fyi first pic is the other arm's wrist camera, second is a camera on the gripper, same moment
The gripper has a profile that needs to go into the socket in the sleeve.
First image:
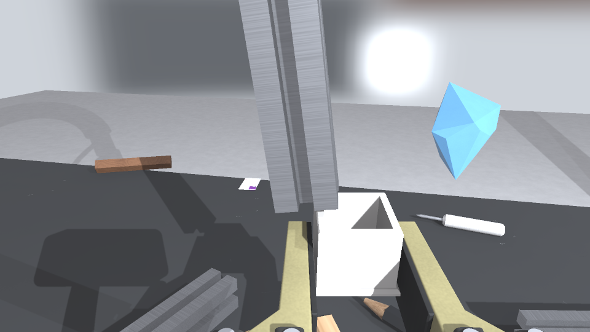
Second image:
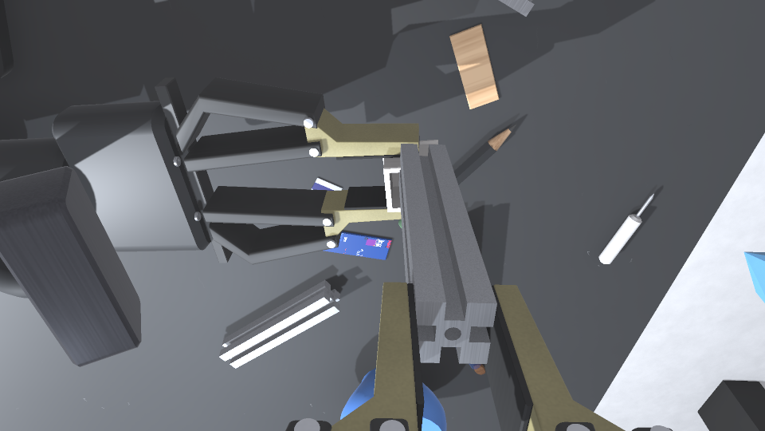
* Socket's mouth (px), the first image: (355, 210)
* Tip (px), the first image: (308, 196)
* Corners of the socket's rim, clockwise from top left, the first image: (321, 195), (379, 195), (393, 228), (326, 228)
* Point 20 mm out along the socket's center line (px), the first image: (359, 155)
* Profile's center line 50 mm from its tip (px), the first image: (288, 42)
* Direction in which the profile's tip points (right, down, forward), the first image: [0.13, 0.92, 0.38]
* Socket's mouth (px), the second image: (411, 190)
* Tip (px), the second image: (421, 164)
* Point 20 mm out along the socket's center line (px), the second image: (412, 214)
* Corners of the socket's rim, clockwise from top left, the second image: (389, 173), (432, 170), (433, 206), (392, 208)
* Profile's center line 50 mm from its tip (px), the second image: (430, 215)
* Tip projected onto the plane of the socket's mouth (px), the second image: (421, 162)
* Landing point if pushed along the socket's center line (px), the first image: (308, 202)

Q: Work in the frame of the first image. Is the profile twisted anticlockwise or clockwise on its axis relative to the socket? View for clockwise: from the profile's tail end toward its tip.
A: Clockwise

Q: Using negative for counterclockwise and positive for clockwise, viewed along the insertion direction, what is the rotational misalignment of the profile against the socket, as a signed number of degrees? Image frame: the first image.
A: +6°

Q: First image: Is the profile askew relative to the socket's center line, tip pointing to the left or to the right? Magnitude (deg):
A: Right, 8°

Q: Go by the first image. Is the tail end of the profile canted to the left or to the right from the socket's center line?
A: Left

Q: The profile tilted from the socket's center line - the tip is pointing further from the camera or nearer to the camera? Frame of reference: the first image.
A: Nearer

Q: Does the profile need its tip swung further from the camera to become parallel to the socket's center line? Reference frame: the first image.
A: Yes

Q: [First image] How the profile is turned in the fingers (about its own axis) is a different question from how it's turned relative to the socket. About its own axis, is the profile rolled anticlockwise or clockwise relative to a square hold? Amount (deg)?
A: 0°

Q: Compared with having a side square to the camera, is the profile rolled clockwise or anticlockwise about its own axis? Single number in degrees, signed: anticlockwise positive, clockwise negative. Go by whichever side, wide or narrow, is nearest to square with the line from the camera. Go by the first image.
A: -8

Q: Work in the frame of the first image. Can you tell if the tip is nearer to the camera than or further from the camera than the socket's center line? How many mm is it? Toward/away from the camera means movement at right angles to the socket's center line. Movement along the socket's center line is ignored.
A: Further, 3.4 mm

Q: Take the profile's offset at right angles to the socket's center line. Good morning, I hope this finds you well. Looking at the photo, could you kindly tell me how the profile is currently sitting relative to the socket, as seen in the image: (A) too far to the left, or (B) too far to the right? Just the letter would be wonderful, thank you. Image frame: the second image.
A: B

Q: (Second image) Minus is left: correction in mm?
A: -5.1 mm
